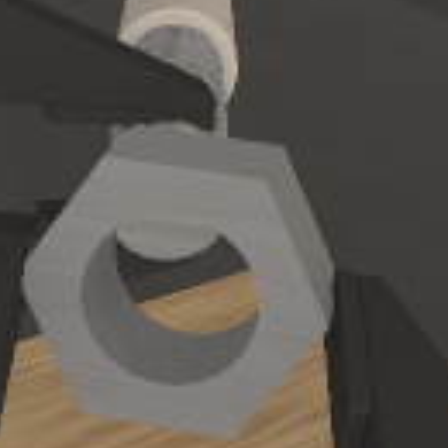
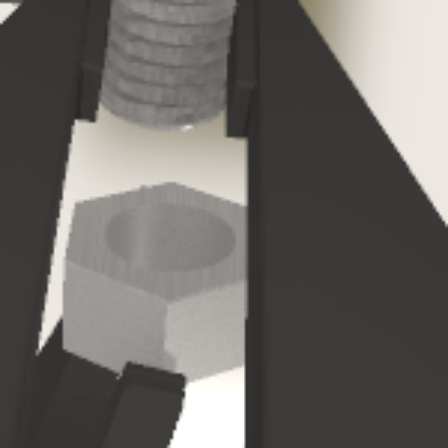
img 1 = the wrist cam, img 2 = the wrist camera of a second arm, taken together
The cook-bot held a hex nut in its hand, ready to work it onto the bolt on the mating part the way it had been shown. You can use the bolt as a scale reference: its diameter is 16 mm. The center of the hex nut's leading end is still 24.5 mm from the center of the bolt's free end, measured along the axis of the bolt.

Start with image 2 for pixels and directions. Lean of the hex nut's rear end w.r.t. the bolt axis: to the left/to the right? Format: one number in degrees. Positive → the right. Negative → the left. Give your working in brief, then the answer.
Leading end at (170, 236)
10 mm back along its center line: (166, 300)
If it were straight, that would be at (161, 290)
The difference has a component of 5.7 px to the right
At about 7.61 px/mm, that's 5.7 / 7.61 = 0.7 mm
Its rear end leans asin(0.7 / 10) = 4° that way, so its leading end points to the left
Answer: 4
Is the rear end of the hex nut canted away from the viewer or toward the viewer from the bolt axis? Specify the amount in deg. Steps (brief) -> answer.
Leading end at (170, 236)
10 mm back along its center line: (166, 300)
If it were straight, that would be at (161, 290)
The difference has a component of 9.5 px toward the viewer
At about 5.28 px/mm, that's 9.5 / 5.28 = 1.8 mm
Its rear end leans asin(1.8 / 10) = 10° that way, so its leading end points away from the viewer
Answer: Toward, 10°
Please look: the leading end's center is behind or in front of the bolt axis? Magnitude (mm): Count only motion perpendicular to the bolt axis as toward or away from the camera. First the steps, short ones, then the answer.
Image 2: leading end at (170, 236), bolt at (160, 92)
Image 1: leading end at (195, 256), bolt at (166, 202)
Let g be the gap along the axis, d the offset away from image 2's camera, and s the offset to the right in image 2
s ≈ 3.7 mm
In image 2 it looks 18.1 mm out along the axis: 0.82 g - 0.58 d + 0.01 s = 18.1
In image 1 it looks 3.3 mm across the axis (right is positive): 1.0 d - 0.01 s = 3.3
Solving: g = 24.4 mm, d = 3.3 mm
Answer: Behind, 3.3 mm
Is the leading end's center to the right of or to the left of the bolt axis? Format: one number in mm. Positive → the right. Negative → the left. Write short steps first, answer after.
Leading end at (170, 236), bolt at (160, 92)
Gap along the axis ≈ 24.5 mm
Pushed straight on, it lands at (194, 80)
Its miss has a component of 32.2 px to the right
Scale that way ≈ 8.75 px/mm
Offset = 32.2 / 8.75 = 3.7 mm
Answer: 3.7
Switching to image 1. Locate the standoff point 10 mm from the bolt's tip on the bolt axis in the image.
(164, 234)
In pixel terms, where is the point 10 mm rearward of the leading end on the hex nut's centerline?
(176, 288)
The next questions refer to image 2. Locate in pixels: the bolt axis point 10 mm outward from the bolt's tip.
(150, 160)
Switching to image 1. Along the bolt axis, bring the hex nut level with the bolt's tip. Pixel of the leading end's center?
(196, 174)
